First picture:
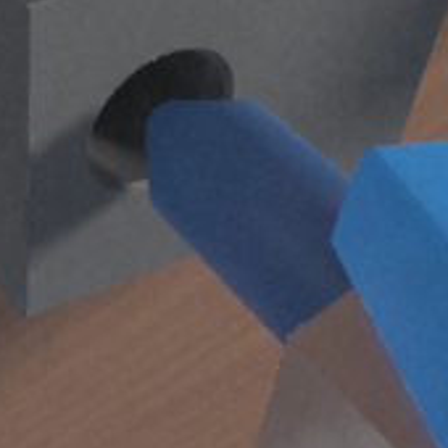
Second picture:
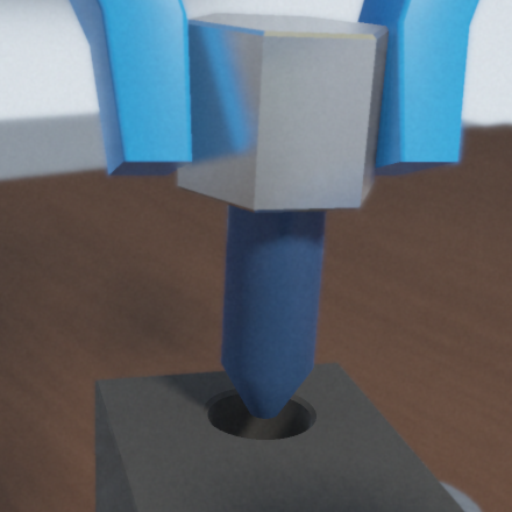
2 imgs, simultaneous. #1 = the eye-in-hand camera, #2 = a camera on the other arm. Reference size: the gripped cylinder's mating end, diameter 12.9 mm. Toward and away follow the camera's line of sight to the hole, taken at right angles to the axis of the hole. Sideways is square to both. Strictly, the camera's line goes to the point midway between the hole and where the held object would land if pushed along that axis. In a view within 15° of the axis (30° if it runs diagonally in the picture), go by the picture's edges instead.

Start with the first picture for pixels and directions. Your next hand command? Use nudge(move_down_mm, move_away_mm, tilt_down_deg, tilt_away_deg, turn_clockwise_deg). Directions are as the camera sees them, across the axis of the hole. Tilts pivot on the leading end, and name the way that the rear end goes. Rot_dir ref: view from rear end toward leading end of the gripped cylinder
nudge(0.5, 0.2, 0, 0, 0)
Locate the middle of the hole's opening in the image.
(160, 123)
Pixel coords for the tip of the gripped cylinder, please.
(164, 118)
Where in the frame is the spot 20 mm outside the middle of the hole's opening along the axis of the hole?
(290, 246)
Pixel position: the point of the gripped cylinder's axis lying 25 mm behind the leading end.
(335, 279)
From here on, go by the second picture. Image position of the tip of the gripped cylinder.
(263, 411)
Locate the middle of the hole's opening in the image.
(260, 412)
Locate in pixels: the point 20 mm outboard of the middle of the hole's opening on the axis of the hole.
(268, 278)
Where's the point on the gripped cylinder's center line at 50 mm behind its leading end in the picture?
(287, 46)
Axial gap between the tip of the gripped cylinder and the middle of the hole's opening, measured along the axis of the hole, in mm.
0.2 mm
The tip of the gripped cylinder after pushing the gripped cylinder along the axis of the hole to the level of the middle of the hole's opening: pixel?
(263, 412)
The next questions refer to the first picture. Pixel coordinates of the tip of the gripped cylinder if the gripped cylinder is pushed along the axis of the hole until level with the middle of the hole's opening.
(164, 118)
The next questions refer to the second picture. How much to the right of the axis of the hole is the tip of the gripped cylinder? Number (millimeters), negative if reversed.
0.5
